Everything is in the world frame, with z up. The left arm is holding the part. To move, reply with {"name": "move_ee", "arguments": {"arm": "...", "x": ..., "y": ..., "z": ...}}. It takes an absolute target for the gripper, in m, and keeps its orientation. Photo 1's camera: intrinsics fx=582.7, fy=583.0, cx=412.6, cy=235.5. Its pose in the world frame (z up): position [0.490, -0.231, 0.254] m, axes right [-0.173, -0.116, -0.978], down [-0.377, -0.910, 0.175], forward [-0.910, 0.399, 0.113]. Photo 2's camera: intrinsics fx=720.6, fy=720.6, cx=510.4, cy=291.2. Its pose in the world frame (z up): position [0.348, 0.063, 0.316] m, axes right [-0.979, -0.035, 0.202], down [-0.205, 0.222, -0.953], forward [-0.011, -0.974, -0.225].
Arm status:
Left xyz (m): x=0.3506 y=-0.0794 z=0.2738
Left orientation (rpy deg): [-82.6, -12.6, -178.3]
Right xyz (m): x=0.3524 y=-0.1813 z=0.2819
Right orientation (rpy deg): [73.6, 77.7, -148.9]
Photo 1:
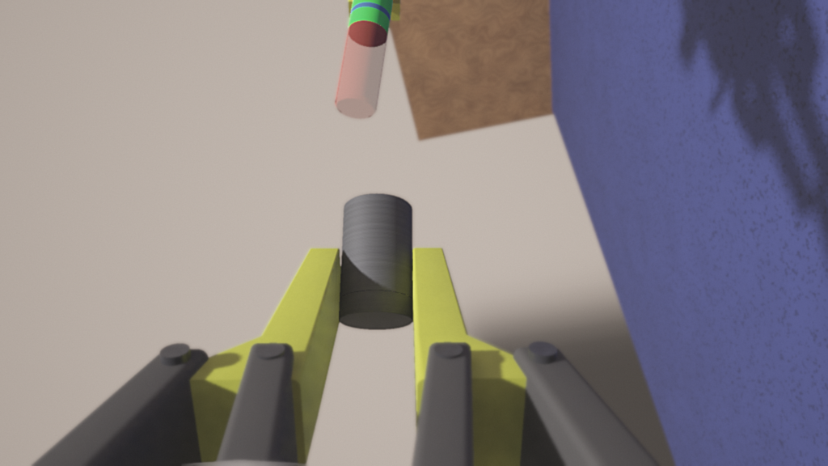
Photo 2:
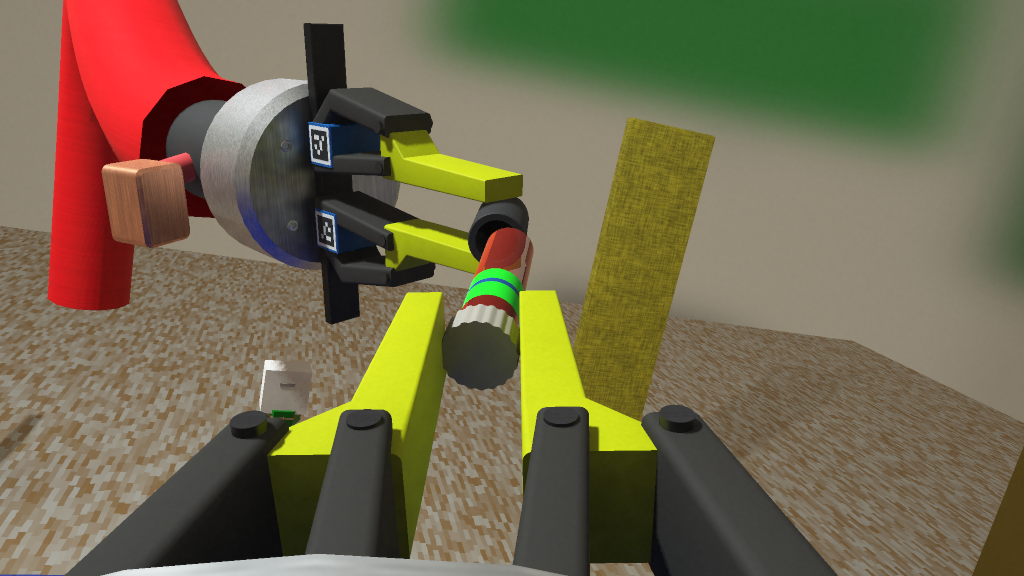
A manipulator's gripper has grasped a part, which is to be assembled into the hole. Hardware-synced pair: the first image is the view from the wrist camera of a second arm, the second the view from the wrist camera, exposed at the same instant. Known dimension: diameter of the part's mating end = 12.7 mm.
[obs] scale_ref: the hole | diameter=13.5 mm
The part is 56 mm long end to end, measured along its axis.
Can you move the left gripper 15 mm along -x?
{"name": "move_ee", "arguments": {"arm": "left", "x": 0.3356, "y": -0.0794, "z": 0.2738}}
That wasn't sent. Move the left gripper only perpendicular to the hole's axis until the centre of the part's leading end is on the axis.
{"name": "move_ee", "arguments": {"arm": "left", "x": 0.3554, "y": -0.0804, "z": 0.2651}}
